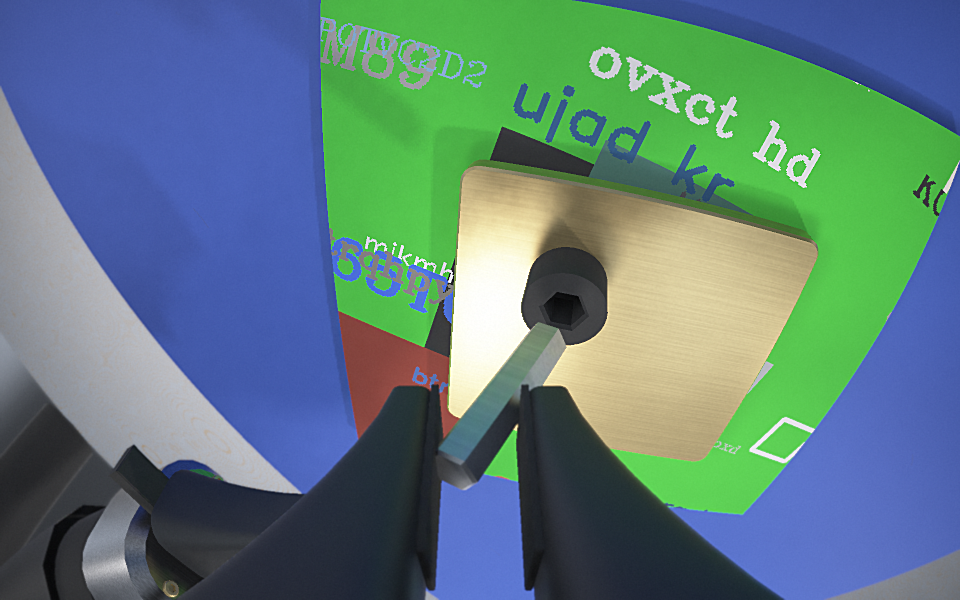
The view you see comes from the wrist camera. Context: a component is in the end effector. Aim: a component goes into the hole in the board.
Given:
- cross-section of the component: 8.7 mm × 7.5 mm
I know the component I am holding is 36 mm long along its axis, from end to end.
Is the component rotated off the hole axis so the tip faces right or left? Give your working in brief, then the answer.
Tip at (547, 339)
30 mm back along its center line: (472, 443)
If it were straight, that would be at (524, 461)
The difference has a component of 55.1 px left
At about 6.55 px/mm, that's 55.1 / 6.55 = 8.4 mm
Its rear end leans asin(8.4 / 30) = 16° that way, so its tip points right
Answer: Right
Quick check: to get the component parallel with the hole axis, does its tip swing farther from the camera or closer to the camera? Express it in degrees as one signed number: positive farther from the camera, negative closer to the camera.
-1
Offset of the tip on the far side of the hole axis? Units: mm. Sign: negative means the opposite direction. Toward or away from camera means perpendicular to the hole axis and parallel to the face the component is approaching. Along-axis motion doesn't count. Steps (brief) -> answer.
Tip at (547, 339), hole at (563, 311)
Gap along the axis ≈ 7.9 mm
Pushed straight in, it lands at (551, 316)
Its miss has a component of 6.6 px farther from the camera
Scale that way ≈ 3.86 px/mm
Offset = 6.6 / 3.86 = 1.7 mm
Answer: 1.7
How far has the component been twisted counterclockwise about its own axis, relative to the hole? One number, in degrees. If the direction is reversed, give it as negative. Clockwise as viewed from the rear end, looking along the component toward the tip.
5
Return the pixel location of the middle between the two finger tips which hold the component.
(479, 415)
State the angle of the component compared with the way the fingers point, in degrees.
29
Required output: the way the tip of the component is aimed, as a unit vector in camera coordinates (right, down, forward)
[0.49, -0.48, 0.73]
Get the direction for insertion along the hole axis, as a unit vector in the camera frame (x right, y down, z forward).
[0.22, -0.55, 0.80]
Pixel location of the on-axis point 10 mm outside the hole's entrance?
(559, 341)
